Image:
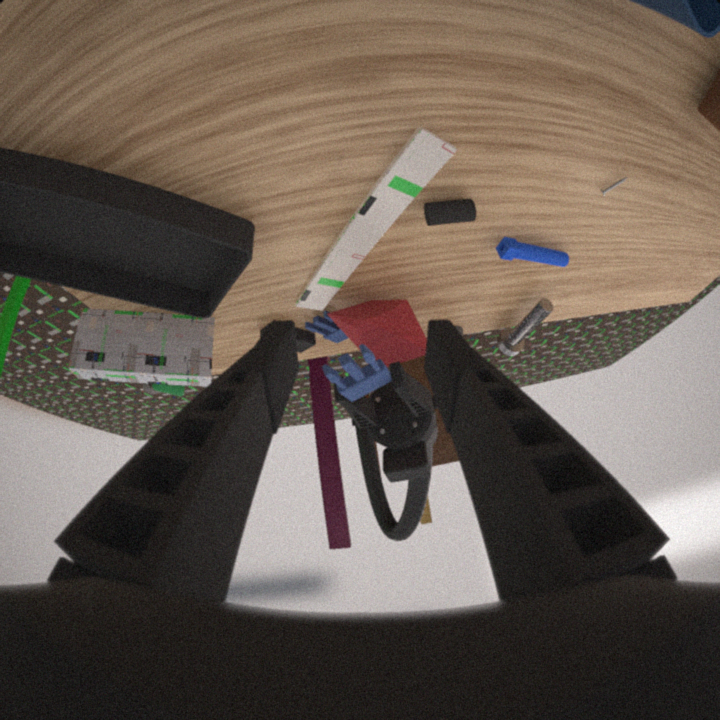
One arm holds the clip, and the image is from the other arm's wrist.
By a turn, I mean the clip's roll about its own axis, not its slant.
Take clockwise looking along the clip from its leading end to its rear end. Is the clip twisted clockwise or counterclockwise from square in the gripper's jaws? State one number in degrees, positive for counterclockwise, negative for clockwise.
+16
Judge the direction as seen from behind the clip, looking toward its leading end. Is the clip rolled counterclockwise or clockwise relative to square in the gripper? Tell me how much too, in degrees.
16° clockwise
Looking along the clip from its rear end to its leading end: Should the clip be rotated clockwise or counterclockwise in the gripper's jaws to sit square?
counterclockwise
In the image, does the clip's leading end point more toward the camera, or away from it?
toward
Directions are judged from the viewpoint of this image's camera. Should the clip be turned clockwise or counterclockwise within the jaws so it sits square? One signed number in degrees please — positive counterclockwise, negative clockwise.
-16
